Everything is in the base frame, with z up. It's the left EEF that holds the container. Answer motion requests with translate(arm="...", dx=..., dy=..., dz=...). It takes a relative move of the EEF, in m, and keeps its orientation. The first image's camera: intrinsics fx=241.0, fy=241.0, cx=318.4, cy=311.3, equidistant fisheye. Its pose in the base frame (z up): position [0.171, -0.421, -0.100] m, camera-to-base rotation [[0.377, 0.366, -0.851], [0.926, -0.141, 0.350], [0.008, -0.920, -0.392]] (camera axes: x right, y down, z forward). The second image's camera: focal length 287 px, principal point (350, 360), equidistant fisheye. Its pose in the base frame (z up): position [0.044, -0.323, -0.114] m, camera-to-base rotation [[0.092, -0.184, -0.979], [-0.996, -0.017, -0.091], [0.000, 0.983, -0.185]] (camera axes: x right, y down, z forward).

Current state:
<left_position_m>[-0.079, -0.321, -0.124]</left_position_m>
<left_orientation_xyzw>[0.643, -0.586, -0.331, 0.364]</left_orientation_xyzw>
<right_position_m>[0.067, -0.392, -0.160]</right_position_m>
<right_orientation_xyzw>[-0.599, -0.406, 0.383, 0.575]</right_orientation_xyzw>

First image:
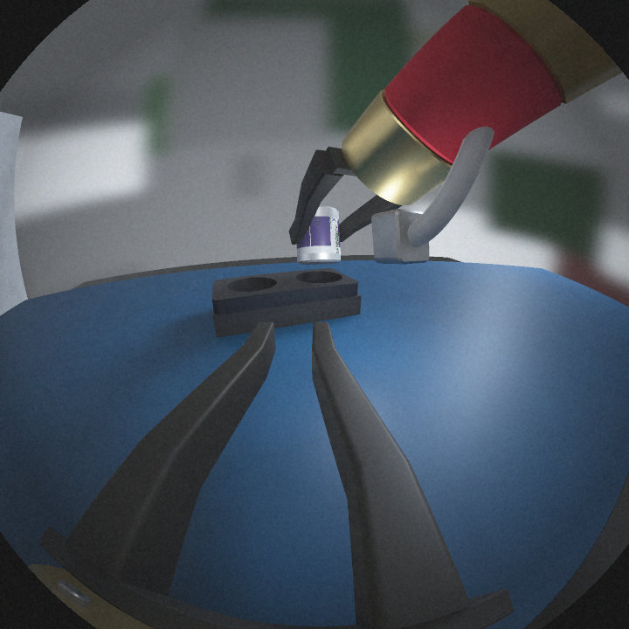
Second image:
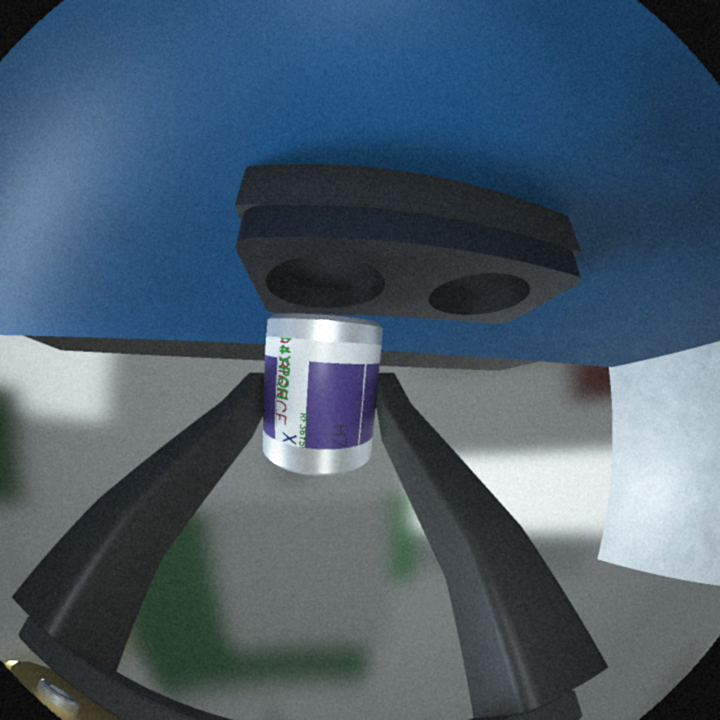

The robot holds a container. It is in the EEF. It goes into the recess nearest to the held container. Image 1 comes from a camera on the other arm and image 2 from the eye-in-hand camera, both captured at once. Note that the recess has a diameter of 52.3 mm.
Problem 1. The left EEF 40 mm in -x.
translate(arm="left", dx=-0.040, dy=0.000, dz=0.000)
